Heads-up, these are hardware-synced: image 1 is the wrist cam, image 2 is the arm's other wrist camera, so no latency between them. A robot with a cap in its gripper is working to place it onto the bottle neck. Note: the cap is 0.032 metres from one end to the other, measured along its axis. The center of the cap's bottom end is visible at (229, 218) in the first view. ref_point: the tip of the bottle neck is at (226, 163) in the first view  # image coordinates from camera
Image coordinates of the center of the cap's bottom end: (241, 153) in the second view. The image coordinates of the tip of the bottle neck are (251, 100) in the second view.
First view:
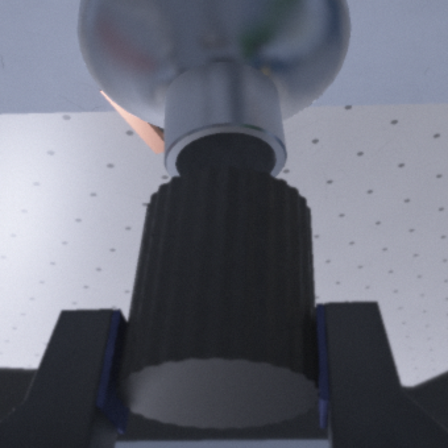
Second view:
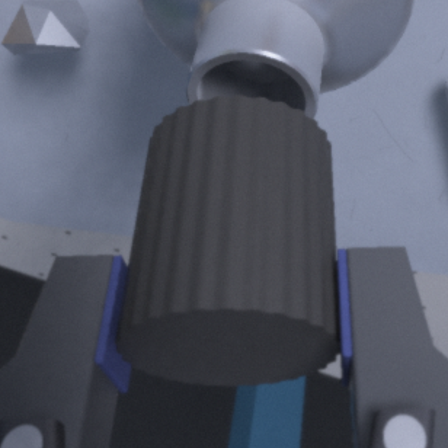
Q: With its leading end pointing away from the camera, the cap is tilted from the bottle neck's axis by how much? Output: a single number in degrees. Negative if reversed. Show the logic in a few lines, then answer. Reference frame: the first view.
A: If it were straight, the cap would be seen about 60° from end-on
It's seen about 55° from end-on
Its back end leans 60 - 55 = 5° nearer to the camera, so its leading end points further from the camera
=> +5

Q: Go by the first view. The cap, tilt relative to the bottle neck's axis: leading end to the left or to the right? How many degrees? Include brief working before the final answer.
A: Leading end at (229, 218)
30 mm back along its center line: (220, 385)
If it were straight, that would be at (241, 389)
The difference has a component of 20.6 px to the left
At about 6.72 px/mm, that's 20.6 / 6.72 = 3.1 mm
Its back end leans asin(3.1 / 30) = 6° that way, so its leading end points to the right
=> 6 degrees right

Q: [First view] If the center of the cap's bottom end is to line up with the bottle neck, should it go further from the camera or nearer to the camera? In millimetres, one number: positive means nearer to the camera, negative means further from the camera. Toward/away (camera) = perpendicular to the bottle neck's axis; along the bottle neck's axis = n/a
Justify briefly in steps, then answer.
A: The first view: leading end at (229, 218), bottle neck at (226, 163)
The second view: leading end at (241, 153), bottle neck at (251, 100)
Let g be the gap along the axis, d the offset away from the first view's camera, and s the offset to the right in the first view
s ≈ -0.1 mm
In the first view it looks 9.9 mm out along the axis: 0.82 g + 0.58 d = 9.9
In the second view it looks 8.7 mm out along the axis: 0.73 g - 0.68 d + 0.1 s = 8.7
Solving: g = 12.0 mm, d = 0.1 mm
=> +0.1
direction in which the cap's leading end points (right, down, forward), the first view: [-0.02, -0.76, 0.65]
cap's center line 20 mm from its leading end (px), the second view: (234, 268)
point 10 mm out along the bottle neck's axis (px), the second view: (242, 143)
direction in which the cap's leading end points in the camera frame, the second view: [-0.02, -0.76, 0.65]
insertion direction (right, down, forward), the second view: [0.08, -0.70, 0.71]
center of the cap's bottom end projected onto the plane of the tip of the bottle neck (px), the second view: (251, 100)
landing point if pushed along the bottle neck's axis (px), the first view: (226, 163)
